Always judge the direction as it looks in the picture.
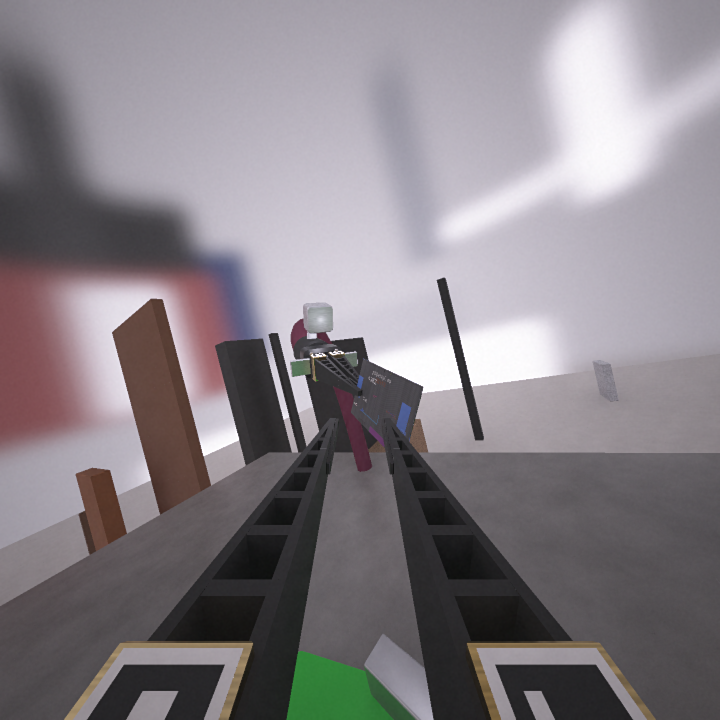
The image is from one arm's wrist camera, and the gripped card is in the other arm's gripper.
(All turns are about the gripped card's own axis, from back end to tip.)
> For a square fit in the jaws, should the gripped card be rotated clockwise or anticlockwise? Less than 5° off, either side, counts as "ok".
anticlockwise

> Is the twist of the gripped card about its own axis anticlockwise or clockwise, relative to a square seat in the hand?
clockwise
